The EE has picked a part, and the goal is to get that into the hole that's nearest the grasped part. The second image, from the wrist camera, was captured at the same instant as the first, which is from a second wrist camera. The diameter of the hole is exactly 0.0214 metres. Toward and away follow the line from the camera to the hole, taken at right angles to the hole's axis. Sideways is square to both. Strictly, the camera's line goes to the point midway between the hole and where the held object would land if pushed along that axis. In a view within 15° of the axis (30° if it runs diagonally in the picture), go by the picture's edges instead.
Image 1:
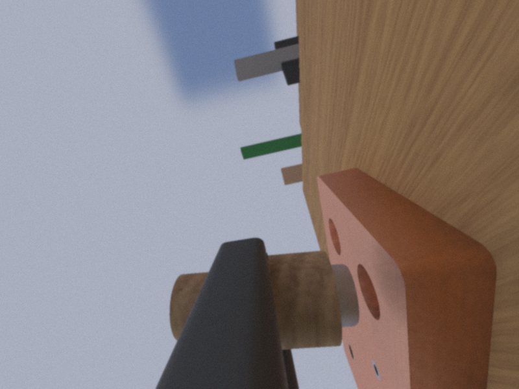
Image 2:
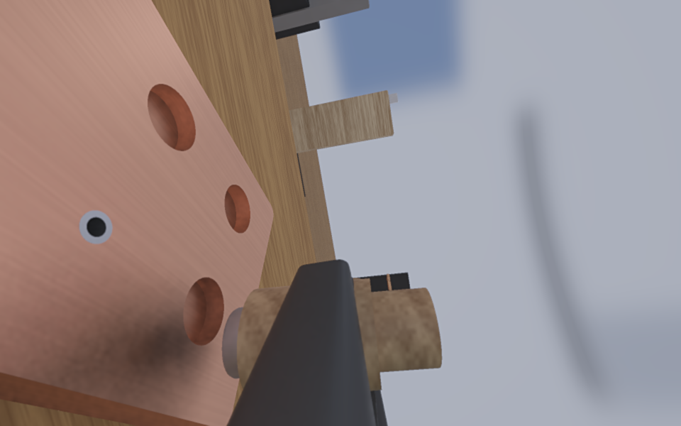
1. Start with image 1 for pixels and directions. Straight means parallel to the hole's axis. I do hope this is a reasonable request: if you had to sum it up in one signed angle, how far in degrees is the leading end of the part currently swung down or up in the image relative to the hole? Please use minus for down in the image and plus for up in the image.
-6°
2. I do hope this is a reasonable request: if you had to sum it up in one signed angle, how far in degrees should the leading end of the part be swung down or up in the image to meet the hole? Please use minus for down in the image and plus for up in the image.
+6°
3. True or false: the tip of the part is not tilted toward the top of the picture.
True
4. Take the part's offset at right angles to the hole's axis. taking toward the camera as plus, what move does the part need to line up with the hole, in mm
-11 mm
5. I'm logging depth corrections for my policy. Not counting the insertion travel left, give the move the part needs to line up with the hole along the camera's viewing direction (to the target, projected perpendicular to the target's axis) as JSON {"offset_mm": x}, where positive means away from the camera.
{"offset_mm": 11}
